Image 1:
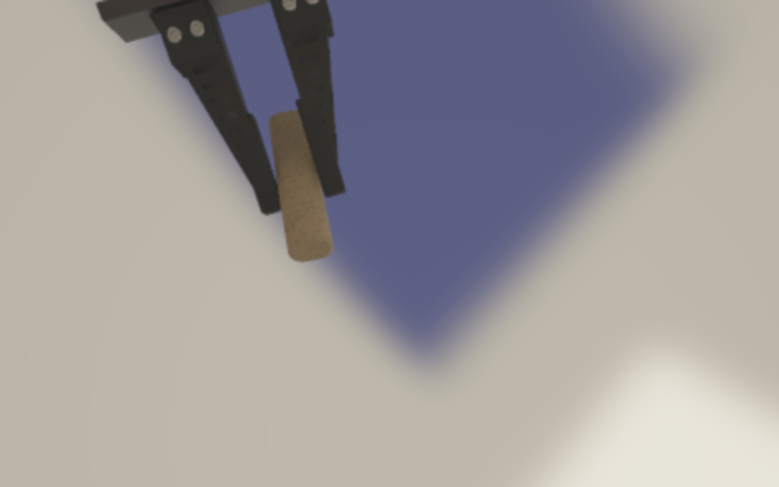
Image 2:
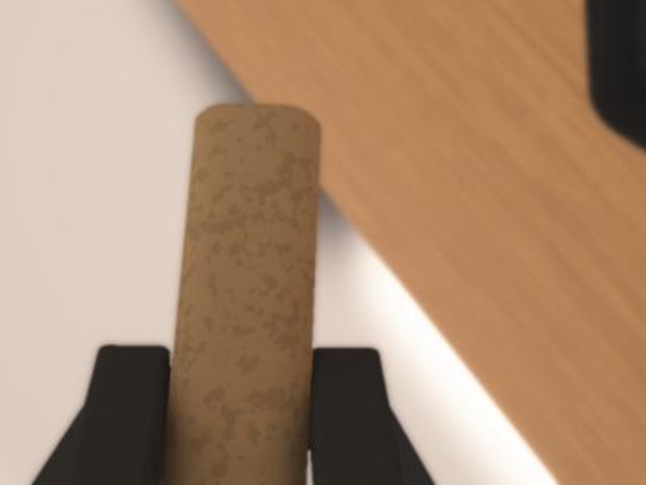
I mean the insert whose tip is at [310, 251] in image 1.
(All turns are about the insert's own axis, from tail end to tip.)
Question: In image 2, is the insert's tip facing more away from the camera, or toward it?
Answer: away
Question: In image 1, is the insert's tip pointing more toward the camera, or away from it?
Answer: toward
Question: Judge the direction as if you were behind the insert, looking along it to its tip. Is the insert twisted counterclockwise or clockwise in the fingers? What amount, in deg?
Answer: counterclockwise, 4 degrees
